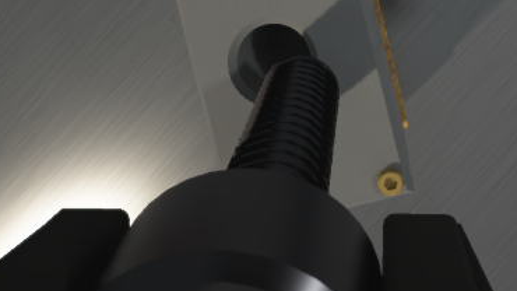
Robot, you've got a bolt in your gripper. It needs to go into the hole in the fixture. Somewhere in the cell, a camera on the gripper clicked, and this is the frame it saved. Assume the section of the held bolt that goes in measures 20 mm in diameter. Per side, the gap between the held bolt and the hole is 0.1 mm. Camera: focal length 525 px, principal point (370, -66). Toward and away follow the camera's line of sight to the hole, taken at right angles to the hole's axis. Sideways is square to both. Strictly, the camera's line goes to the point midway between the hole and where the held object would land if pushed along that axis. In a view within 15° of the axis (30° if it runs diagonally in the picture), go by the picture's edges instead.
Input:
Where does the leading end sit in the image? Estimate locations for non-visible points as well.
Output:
(301, 90)
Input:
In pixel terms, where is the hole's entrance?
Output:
(272, 62)
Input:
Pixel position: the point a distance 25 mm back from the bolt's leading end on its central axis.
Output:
(287, 145)
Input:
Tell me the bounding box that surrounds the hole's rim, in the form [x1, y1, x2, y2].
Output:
[235, 25, 310, 99]
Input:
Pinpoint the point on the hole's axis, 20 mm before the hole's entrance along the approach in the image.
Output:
(256, 83)
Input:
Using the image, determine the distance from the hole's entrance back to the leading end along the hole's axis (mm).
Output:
6.2
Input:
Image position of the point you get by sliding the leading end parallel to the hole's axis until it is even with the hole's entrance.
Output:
(305, 83)
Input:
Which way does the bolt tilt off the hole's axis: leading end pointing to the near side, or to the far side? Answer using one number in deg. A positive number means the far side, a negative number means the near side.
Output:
-8.2
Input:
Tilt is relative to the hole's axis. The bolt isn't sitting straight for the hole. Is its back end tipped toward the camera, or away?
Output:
Away
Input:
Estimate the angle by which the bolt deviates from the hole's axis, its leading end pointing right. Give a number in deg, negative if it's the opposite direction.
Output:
-5.1
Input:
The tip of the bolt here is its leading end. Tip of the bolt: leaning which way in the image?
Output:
Left
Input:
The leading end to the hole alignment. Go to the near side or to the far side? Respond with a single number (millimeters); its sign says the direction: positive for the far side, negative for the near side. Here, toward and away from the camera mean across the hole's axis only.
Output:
-0.4
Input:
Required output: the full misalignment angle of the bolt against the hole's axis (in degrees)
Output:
9.7
